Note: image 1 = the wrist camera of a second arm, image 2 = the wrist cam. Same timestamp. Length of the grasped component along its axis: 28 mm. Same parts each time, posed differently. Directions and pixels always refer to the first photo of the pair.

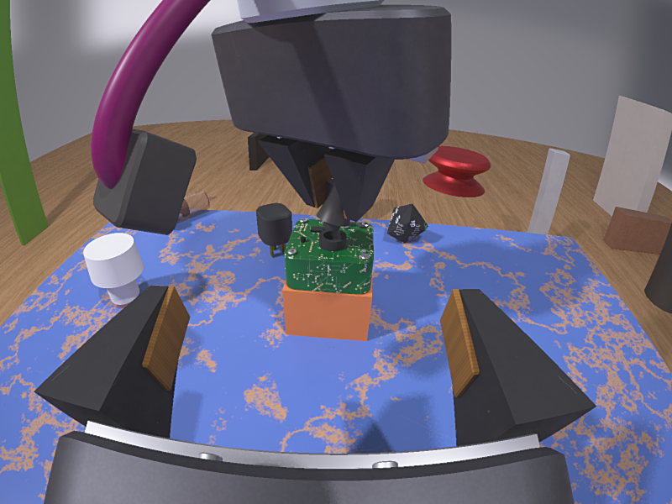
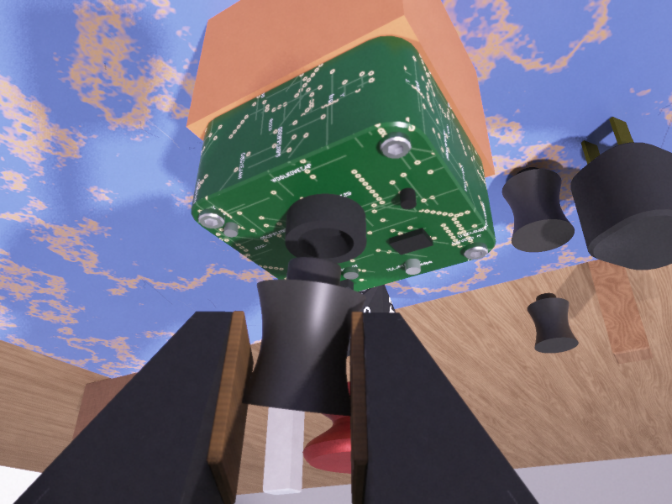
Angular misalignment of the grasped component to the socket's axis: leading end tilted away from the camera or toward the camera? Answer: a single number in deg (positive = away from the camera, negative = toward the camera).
-10

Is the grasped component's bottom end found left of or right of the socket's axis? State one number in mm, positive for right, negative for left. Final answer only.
-2

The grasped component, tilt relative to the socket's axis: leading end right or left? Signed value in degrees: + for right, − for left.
-15

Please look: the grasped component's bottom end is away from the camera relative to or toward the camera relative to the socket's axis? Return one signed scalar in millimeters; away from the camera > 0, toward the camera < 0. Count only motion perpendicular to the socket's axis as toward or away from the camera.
-5
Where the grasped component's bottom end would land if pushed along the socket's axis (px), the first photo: (330, 239)

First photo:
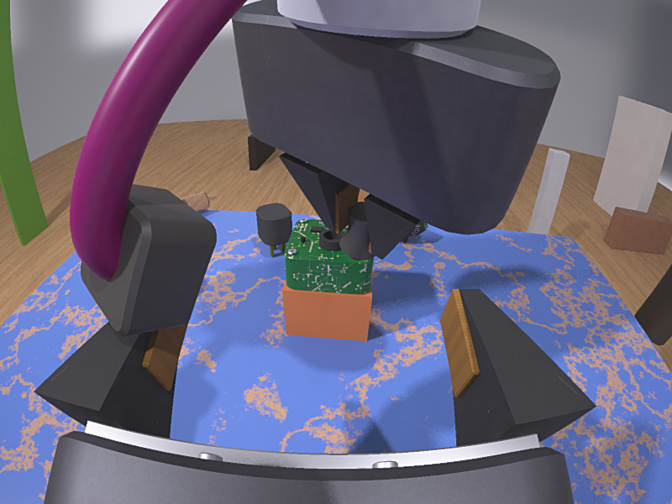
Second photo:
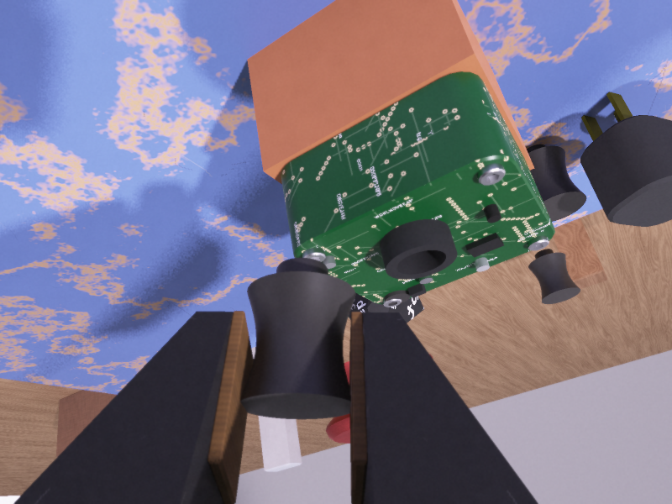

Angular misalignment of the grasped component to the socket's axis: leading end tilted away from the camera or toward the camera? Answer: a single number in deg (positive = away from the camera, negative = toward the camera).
6

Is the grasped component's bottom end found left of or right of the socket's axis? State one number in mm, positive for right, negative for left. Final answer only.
15

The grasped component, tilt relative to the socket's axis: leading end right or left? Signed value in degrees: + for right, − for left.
-9

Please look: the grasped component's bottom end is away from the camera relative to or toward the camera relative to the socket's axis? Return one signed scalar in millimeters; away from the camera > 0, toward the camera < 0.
-30
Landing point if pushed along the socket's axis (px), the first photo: (356, 262)
